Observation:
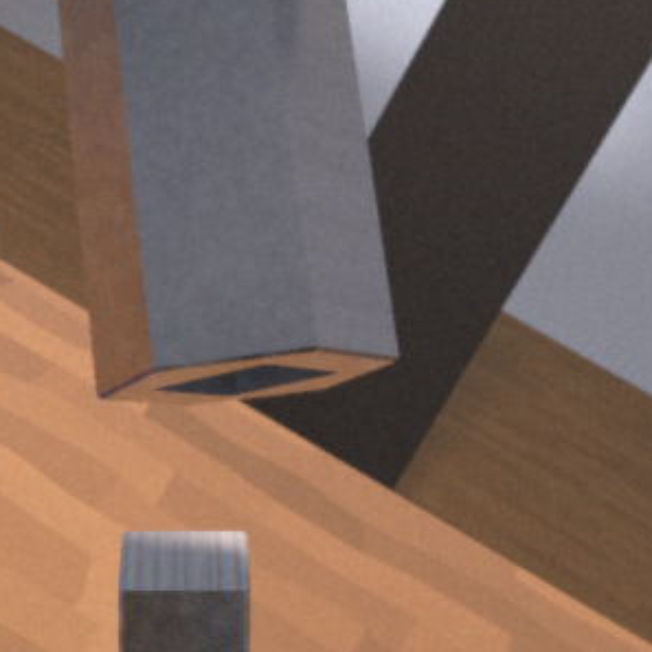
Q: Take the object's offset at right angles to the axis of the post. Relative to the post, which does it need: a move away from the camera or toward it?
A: away

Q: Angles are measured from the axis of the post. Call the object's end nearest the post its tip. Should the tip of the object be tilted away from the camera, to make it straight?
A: Yes

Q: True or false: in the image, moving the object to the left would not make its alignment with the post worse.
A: True

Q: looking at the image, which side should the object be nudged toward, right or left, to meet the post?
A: left

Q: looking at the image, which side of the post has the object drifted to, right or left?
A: right

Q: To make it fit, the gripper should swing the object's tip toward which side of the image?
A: Left

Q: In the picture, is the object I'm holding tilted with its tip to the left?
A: No

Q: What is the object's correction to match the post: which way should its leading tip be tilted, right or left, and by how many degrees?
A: Left, 7 degrees
